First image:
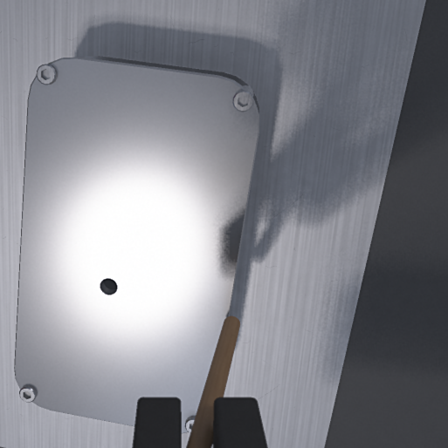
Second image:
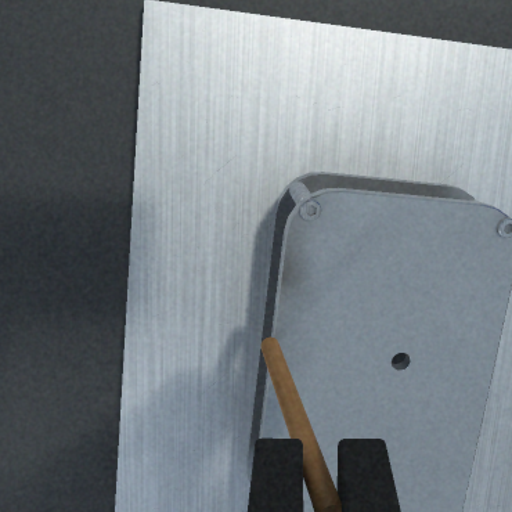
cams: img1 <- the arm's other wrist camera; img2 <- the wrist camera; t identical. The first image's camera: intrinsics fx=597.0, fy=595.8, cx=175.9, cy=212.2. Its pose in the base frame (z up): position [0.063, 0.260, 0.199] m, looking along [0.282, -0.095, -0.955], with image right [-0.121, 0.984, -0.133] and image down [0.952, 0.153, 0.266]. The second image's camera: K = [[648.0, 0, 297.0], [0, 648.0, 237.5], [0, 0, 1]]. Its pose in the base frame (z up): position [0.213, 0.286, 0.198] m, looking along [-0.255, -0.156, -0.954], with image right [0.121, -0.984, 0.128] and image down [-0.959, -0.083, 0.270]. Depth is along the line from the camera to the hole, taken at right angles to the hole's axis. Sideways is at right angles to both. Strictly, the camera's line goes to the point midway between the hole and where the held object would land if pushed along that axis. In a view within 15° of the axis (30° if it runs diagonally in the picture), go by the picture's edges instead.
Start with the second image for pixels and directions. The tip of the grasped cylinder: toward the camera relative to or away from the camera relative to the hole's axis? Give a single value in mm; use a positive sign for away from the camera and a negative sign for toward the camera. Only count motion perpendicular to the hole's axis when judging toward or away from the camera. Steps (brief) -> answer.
The second image: leading end at (269, 345), hole at (401, 361)
The first image: leading end at (231, 323), hole at (108, 286)
Let g be the gap along the axis, d the offset away from the second image's camera, and s the offset to the right in the second image
s ≈ -31.2 mm
In the second image it looks -21.2 mm out along the axis: 0.52 g + 0.84 d + 0.14 s = -21.2
In the first image it looks -9.6 mm out along the axis: 0.45 g - 0.54 d + 0.72 s = -9.6
Solving: g = 2.6 mm, d = -21.7 mm
Answer: -21.7
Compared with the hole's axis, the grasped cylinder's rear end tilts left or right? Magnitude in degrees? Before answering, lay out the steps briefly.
Leading end at (269, 345)
50 mm back along its center line: (310, 458)
If it were straight, that would be at (292, 457)
The difference has a component of 15.4 px right
At about 5.21 px/mm, that's 15.4 / 5.21 = 3.0 mm
Its rear end leans asin(3.0 / 50) = 3° that way, so its leading end points left
Answer: Right, 3°
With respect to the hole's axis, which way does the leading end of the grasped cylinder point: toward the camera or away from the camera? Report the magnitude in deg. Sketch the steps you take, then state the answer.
Leading end at (269, 345)
50 mm back along its center line: (310, 458)
If it were straight, that would be at (292, 457)
The difference has a component of 8.6 px away from the camera
At about 4.48 px/mm, that's 8.6 / 4.48 = 1.9 mm
Its rear end leans asin(1.9 / 50) = 2° that way, so its leading end points toward the camera
Answer: Toward, 2°
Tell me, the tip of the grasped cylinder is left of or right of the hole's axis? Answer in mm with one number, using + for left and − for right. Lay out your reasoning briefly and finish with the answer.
Leading end at (269, 345), hole at (401, 361)
Gap along the axis ≈ 2.6 mm
Pushed straight in, it lands at (269, 341)
Its miss has a component of 113.6 px left
Scale that way ≈ 3.64 px/mm
Offset = 113.6 / 3.64 = 31.2 mm
Answer: 31.2
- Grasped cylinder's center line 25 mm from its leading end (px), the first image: (220, 366)
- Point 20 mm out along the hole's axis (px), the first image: (90, 315)
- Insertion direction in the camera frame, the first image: [0.13, -0.27, 0.95]
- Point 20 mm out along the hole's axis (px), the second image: (423, 398)
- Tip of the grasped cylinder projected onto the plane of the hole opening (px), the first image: (232, 319)
